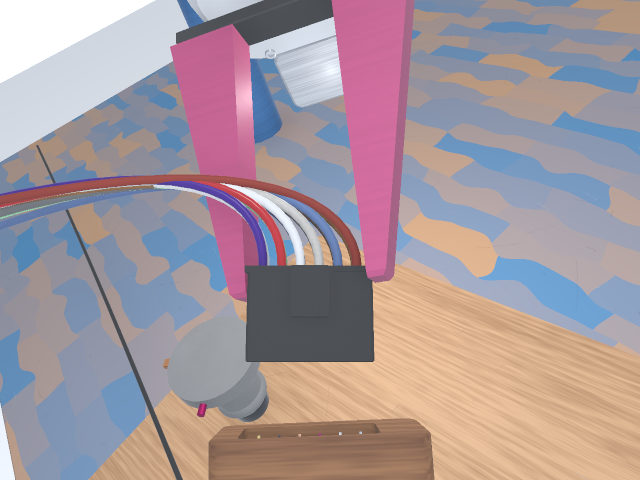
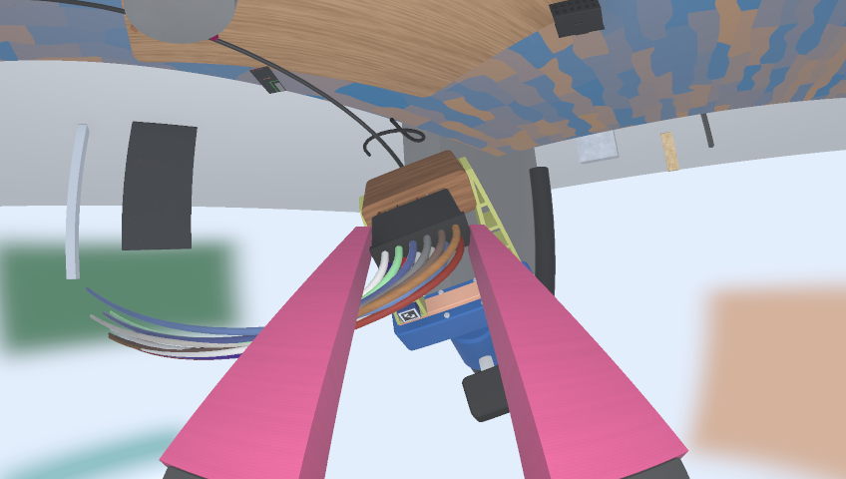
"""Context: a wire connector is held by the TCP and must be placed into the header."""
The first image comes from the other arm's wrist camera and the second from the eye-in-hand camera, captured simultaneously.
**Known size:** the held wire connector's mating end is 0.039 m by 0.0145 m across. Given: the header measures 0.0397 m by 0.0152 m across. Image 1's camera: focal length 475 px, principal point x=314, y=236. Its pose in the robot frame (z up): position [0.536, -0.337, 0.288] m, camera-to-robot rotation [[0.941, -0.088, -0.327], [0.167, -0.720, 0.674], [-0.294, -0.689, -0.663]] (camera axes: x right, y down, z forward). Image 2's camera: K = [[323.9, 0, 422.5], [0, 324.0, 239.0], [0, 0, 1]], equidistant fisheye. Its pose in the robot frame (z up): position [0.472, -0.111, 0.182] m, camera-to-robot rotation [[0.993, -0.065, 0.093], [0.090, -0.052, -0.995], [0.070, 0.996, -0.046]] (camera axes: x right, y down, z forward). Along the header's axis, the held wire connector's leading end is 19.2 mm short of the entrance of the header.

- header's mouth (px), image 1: x=309, y=430
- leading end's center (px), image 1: x=310, y=360
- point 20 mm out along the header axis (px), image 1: x=307, y=359
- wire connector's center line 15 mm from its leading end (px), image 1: x=310, y=311
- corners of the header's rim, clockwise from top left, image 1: x=244, y=428, x=374, y=422, x=381, y=433, x=236, y=439
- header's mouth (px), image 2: x=415, y=211
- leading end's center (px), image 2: x=414, y=215
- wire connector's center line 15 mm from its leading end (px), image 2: x=418, y=230
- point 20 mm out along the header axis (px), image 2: x=418, y=229
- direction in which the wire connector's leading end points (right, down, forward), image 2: [-0.14, -0.50, 0.85]
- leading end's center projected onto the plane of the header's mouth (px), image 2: x=411, y=198
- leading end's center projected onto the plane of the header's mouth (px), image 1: x=312, y=425
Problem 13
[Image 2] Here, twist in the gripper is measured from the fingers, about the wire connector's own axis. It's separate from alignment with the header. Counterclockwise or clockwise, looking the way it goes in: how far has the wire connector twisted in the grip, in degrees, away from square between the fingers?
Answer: counterclockwise, 19 degrees
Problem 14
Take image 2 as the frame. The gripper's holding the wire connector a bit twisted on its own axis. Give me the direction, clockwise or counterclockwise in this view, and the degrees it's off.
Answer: Counterclockwise, 19°
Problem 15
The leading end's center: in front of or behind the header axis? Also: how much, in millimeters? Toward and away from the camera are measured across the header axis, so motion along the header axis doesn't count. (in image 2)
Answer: 7.8 mm in front
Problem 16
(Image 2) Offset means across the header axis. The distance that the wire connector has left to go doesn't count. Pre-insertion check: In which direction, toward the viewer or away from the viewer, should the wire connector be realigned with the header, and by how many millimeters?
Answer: Away from the viewer, 7.8 mm
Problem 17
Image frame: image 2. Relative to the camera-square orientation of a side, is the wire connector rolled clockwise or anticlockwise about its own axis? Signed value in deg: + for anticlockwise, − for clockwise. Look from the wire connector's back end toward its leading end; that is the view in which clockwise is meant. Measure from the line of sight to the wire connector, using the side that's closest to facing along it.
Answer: 7
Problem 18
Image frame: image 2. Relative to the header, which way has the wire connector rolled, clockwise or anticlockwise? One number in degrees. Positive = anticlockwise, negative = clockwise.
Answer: -1
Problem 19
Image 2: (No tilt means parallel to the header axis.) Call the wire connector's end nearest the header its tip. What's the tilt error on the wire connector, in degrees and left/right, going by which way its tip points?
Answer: 2° left
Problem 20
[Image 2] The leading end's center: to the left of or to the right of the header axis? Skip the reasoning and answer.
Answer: left
